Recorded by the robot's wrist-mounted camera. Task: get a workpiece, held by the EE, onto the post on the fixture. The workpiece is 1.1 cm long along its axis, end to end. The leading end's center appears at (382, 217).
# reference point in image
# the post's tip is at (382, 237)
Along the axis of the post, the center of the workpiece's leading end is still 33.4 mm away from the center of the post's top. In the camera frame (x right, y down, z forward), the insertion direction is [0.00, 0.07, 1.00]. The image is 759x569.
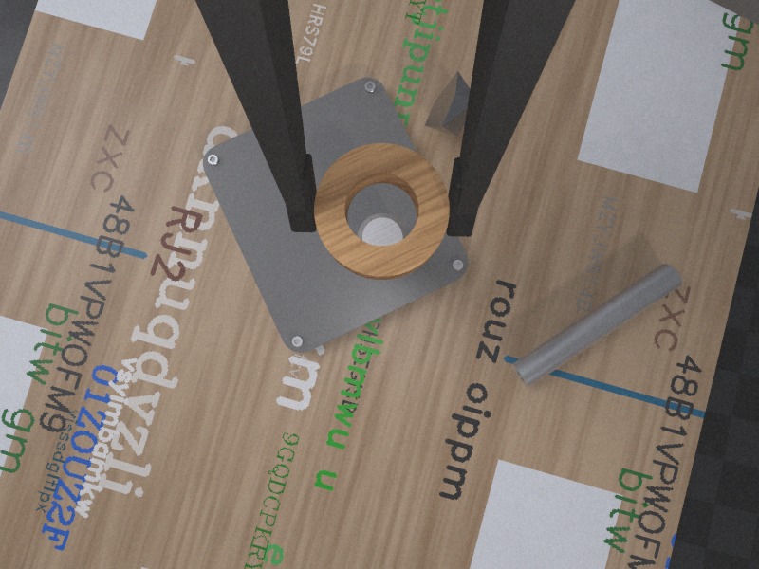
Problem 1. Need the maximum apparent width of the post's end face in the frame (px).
40
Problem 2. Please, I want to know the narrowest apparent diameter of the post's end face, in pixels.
40
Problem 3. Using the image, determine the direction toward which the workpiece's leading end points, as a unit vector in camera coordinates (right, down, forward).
[0.00, 0.08, 1.00]
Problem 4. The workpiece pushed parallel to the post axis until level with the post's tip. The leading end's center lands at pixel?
(382, 235)
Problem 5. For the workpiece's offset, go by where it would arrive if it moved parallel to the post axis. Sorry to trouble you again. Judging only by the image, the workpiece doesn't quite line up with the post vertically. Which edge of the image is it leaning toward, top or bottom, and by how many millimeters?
Top, 0.9 mm
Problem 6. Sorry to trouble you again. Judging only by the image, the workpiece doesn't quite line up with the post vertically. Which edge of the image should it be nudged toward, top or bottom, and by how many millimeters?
Bottom, 0.9 mm
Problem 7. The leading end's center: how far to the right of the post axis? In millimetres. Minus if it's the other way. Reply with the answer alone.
0.0
